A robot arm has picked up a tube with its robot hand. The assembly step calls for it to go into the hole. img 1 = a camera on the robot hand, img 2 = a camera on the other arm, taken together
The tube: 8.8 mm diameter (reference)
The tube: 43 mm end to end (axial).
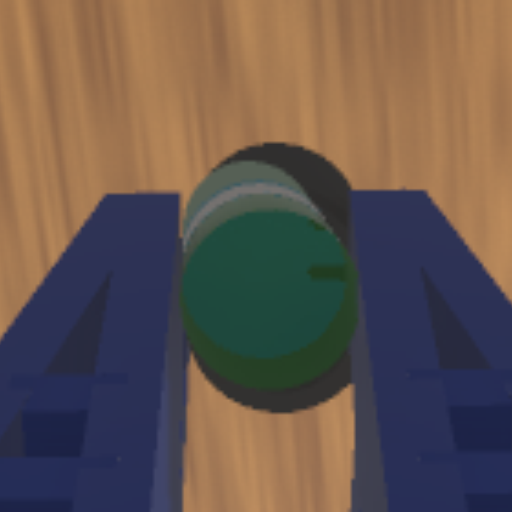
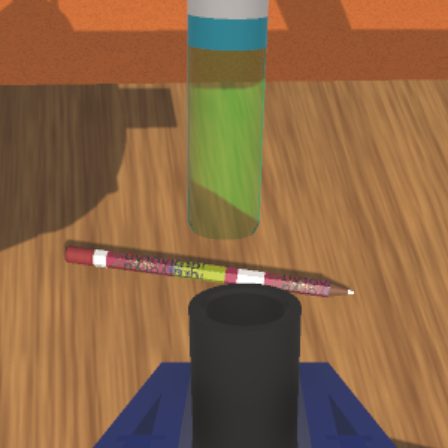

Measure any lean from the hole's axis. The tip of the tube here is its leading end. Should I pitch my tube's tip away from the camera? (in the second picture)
Yes.
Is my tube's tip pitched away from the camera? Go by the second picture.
No.
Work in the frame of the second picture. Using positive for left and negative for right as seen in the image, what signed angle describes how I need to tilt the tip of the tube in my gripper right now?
-2°
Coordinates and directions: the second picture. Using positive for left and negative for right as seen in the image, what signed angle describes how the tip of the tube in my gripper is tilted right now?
2°
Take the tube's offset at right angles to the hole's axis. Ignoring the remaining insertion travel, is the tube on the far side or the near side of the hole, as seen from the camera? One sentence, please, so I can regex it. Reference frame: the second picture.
It is on the far side.
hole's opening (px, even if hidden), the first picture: [280, 319]
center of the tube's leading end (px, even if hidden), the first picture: [248, 225]
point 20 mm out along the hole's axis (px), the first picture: [283, 370]
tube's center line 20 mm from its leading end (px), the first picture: [256, 254]
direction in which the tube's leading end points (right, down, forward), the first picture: [-0.03, -0.11, 0.99]
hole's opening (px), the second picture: [244, 306]
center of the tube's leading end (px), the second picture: [223, 229]
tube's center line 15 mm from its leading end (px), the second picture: [225, 103]
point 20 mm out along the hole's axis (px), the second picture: [244, 138]
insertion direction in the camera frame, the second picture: [0.00, 0.85, 0.52]
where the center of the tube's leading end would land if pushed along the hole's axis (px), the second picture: [224, 281]
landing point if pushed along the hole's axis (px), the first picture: [248, 214]
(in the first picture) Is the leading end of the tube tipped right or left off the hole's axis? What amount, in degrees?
2° left
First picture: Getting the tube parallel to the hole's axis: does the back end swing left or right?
left
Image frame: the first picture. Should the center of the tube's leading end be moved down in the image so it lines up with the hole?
yes
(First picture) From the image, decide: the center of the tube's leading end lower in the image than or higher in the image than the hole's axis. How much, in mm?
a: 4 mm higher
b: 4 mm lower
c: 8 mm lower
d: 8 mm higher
d
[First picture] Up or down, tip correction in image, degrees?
Up 2°
